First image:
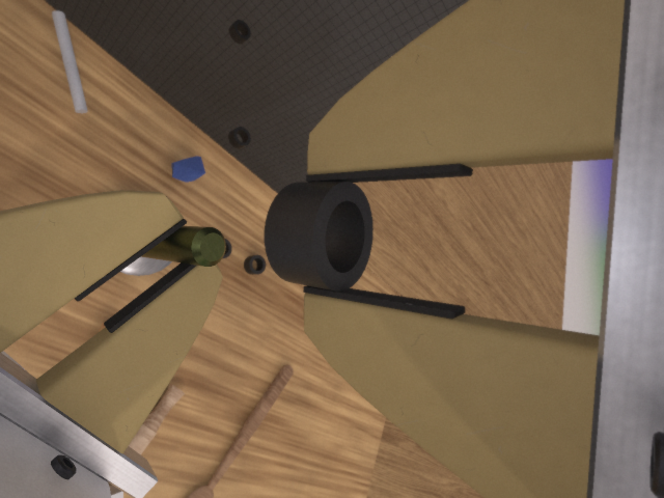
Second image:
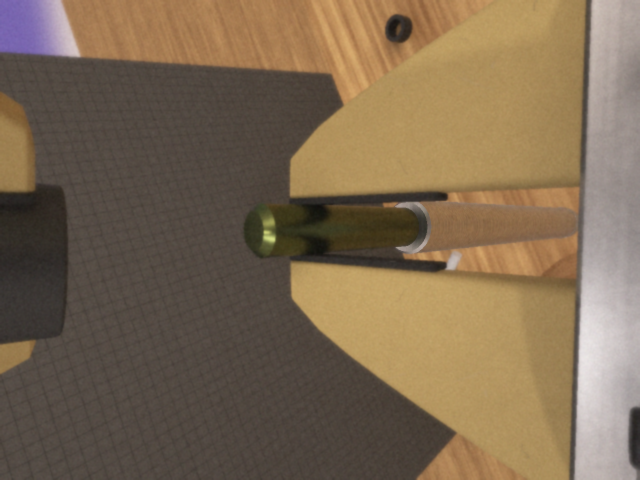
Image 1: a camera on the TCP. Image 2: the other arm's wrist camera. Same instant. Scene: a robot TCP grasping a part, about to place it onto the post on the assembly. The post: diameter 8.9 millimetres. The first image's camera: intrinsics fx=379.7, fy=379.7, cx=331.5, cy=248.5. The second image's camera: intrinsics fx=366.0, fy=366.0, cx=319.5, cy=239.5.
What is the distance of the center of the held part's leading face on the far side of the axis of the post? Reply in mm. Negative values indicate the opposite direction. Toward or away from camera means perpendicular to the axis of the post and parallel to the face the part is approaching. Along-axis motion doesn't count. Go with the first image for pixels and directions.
0.0
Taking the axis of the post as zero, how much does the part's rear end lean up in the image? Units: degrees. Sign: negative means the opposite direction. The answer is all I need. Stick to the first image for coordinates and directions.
-2
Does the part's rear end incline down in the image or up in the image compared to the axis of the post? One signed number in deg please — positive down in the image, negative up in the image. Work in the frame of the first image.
2
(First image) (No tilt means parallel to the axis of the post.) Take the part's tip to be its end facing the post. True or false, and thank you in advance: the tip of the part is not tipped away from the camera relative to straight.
True
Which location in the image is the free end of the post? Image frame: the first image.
[212, 247]
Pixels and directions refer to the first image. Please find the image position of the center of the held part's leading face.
[298, 232]
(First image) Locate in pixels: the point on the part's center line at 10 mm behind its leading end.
[345, 236]
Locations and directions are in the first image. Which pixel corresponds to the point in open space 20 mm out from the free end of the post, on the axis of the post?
[277, 253]
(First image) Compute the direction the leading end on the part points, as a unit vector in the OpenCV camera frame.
[-0.82, -0.09, 0.57]
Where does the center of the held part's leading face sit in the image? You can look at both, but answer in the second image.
[59, 260]
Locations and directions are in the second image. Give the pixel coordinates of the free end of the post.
[253, 231]
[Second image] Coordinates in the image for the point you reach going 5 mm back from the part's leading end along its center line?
[5, 261]
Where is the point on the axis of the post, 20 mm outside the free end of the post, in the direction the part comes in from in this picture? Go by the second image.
[111, 234]
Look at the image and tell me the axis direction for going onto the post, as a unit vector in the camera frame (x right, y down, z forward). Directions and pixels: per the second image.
[0.76, -0.04, 0.65]
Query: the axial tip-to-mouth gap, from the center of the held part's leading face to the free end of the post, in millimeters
25.1 mm
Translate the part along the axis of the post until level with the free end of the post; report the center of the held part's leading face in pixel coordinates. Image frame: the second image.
[244, 248]
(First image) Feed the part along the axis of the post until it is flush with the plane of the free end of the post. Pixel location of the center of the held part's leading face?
[214, 228]
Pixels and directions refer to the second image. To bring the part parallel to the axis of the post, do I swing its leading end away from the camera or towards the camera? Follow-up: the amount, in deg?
0°
